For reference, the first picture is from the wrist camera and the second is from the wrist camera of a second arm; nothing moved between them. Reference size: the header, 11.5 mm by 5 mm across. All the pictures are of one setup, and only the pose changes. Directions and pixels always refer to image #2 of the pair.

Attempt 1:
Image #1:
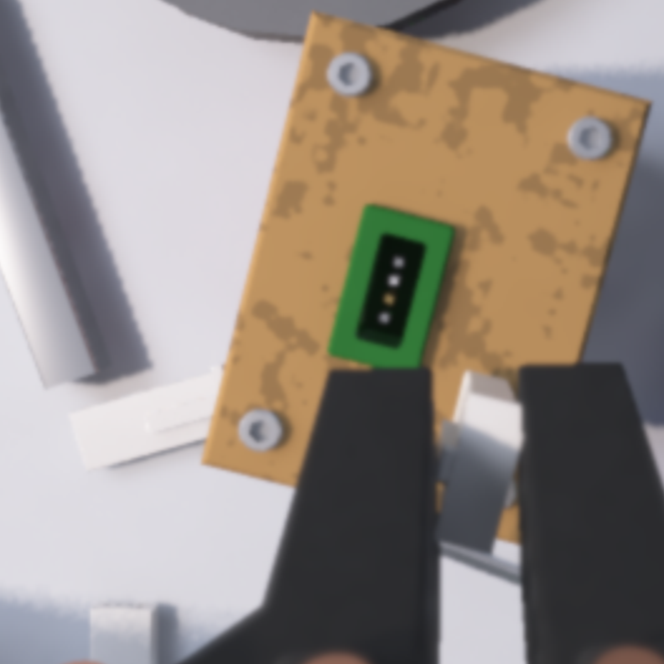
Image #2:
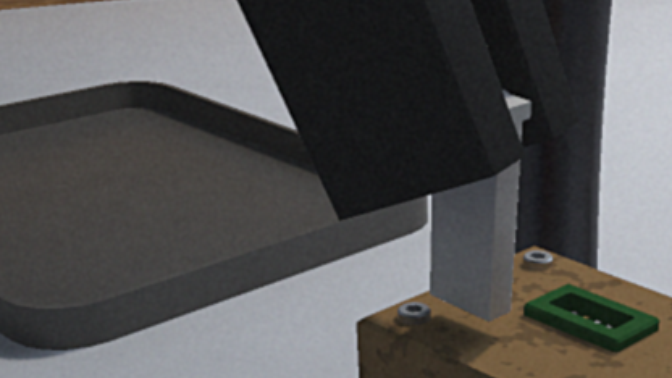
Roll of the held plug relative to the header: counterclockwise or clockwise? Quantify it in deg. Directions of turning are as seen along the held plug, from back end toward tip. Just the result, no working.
0.5 degrees counterclockwise

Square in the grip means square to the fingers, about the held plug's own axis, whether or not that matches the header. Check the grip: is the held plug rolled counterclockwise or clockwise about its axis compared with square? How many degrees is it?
15.6 degrees clockwise

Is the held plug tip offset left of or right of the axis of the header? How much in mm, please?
16.3 mm left

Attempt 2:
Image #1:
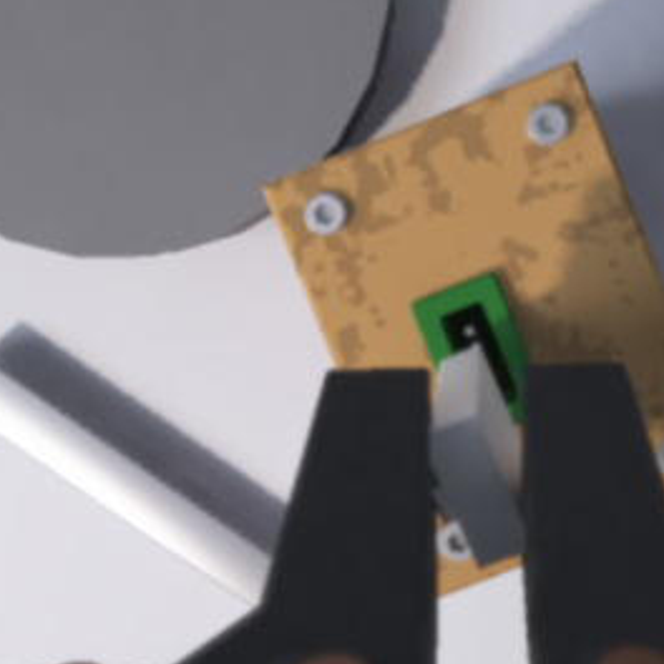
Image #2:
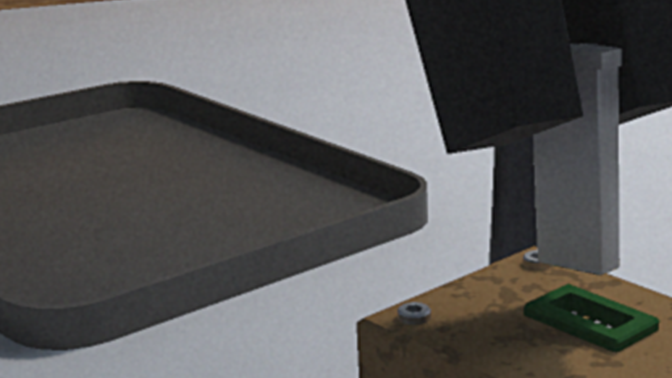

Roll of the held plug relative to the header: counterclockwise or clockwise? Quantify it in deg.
1.0 degrees counterclockwise

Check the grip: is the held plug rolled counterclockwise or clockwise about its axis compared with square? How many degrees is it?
21.6 degrees counterclockwise

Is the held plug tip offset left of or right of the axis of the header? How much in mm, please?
2.1 mm left

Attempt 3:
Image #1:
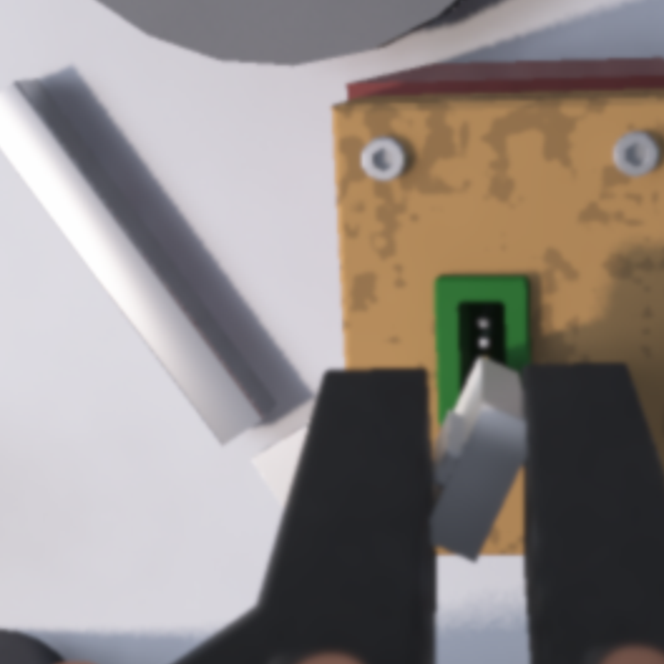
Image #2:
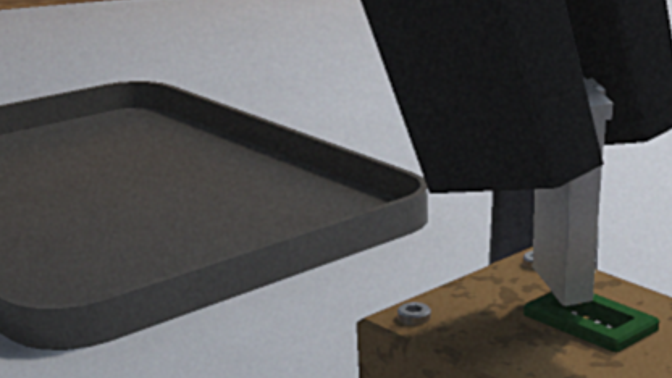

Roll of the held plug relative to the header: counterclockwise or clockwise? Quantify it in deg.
26.1 degrees clockwise

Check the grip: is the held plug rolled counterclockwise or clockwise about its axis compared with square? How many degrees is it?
26.1 degrees clockwise

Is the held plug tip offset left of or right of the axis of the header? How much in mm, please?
4.2 mm left

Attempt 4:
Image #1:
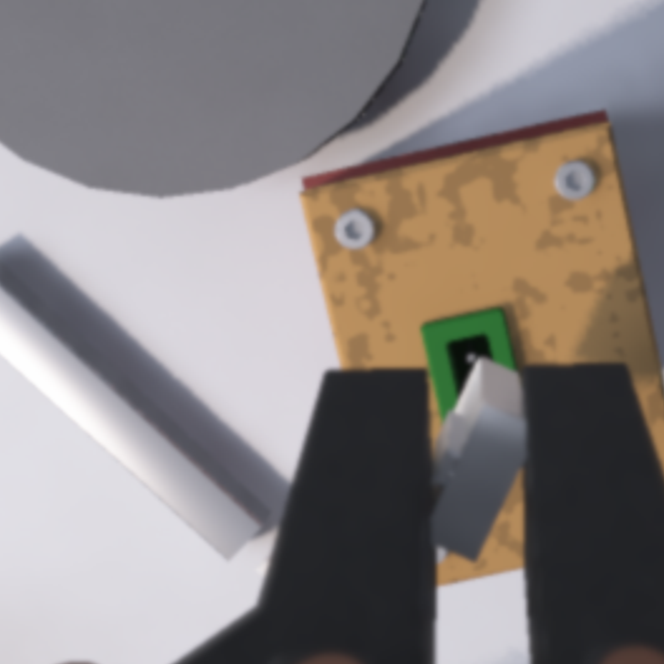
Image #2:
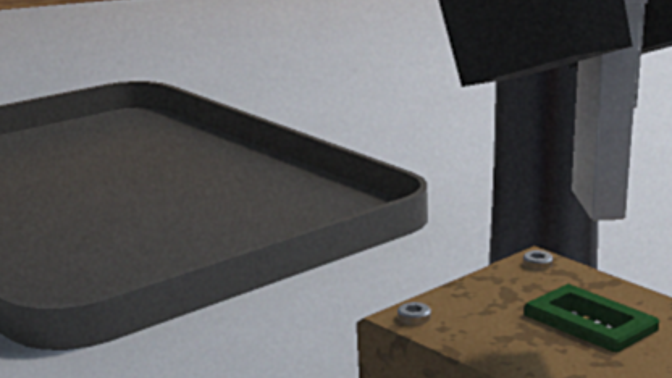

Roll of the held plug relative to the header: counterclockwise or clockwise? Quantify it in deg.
37.2 degrees clockwise

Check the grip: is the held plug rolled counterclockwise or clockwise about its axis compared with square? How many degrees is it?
26.0 degrees clockwise

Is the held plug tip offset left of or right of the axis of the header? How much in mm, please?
0.0 mm
